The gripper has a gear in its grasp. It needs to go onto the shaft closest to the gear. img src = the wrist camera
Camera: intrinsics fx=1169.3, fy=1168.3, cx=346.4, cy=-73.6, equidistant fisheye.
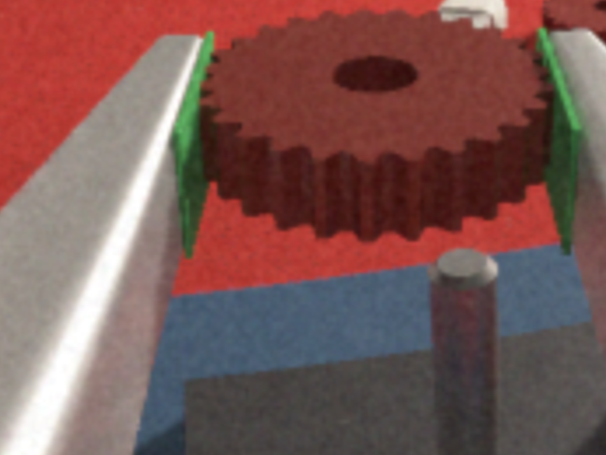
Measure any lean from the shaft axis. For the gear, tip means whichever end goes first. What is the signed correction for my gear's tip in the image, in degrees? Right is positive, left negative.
3°
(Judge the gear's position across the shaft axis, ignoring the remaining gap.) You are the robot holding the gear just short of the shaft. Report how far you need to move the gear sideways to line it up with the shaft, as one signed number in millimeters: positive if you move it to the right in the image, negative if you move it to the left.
+11 mm
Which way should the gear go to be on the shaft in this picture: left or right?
right
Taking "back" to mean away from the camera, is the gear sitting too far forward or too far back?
too far forward
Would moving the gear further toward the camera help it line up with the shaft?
No
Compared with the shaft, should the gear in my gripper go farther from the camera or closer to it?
It should go farther from the camera.
